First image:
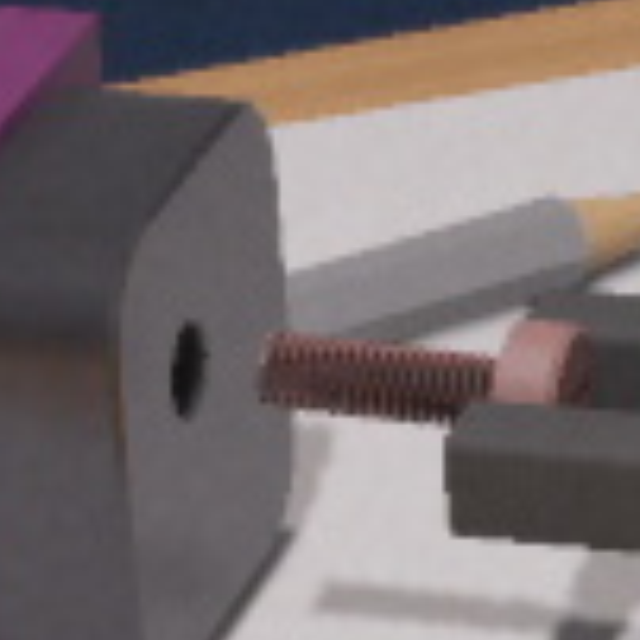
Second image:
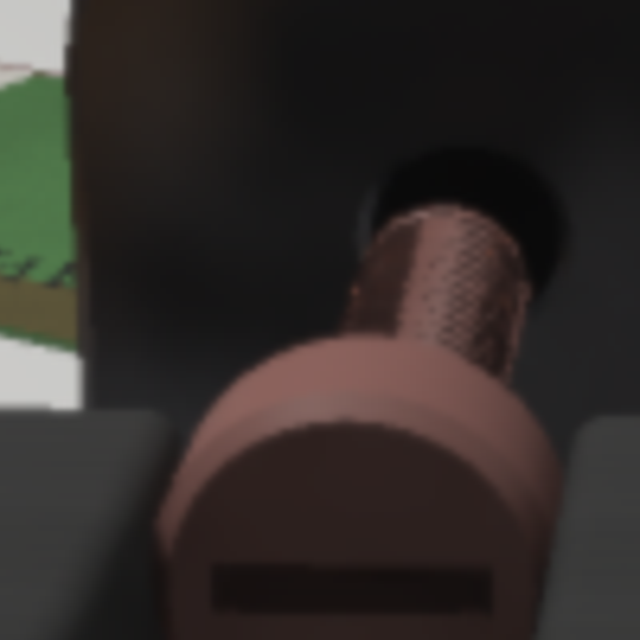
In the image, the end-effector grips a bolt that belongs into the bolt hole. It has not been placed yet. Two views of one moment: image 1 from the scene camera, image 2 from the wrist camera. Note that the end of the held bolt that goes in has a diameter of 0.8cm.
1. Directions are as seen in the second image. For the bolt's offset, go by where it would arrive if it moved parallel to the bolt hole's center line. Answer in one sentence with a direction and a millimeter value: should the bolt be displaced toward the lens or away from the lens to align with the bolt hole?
It should be displaced 0.8 mm away from the lens.
